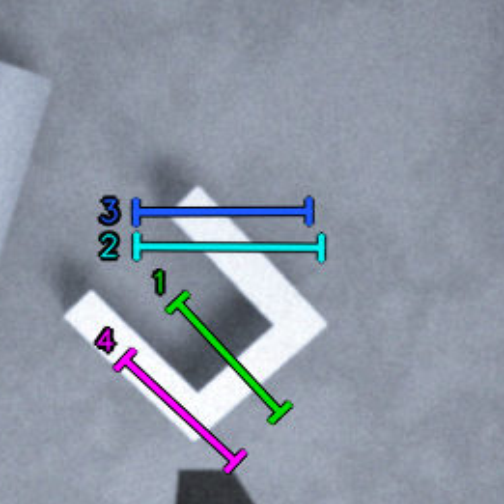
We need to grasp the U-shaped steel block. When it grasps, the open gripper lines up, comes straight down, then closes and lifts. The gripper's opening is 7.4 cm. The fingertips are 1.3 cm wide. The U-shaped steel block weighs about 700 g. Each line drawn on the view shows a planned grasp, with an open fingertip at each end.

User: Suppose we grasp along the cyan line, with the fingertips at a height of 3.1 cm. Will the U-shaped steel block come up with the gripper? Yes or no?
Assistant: No
